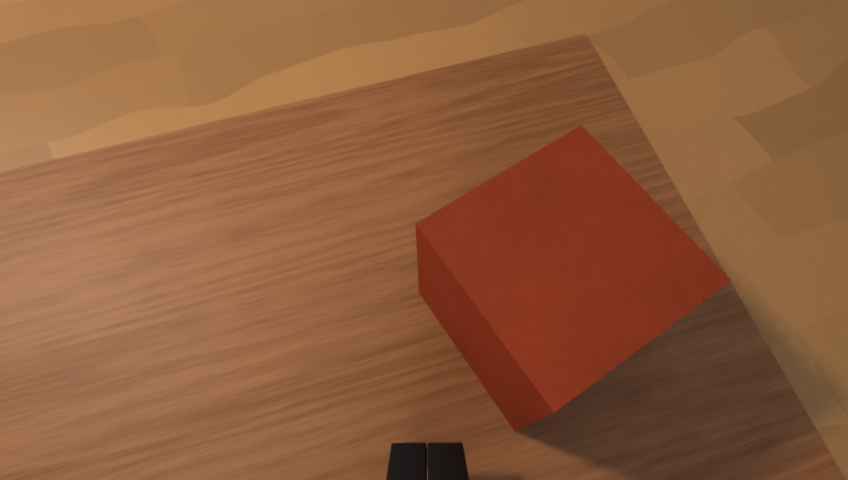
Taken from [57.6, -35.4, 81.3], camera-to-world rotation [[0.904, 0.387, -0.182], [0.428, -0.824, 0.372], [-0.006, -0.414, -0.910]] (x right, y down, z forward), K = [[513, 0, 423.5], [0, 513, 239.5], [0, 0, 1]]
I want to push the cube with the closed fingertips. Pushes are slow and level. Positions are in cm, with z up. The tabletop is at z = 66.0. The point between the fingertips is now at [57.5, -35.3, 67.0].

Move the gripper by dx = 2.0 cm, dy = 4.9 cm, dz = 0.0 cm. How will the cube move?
It slides, and turns counterclockwise by about 40° (seen from above).

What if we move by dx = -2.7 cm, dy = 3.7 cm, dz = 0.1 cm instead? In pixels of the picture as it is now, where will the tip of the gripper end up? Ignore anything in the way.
[398, 299]

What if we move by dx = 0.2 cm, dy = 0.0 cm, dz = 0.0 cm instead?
[436, 476]
